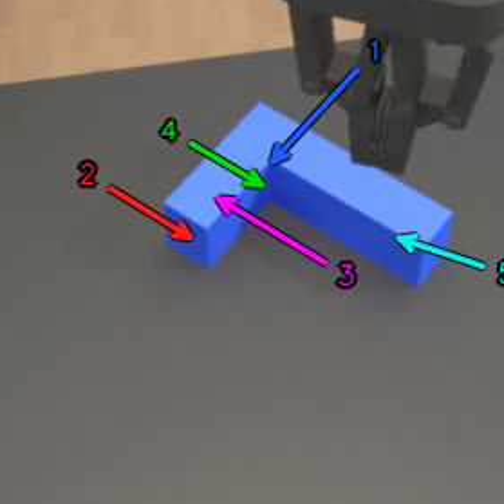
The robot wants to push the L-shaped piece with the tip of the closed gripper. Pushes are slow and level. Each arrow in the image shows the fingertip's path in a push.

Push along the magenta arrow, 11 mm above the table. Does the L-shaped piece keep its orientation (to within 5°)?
No.
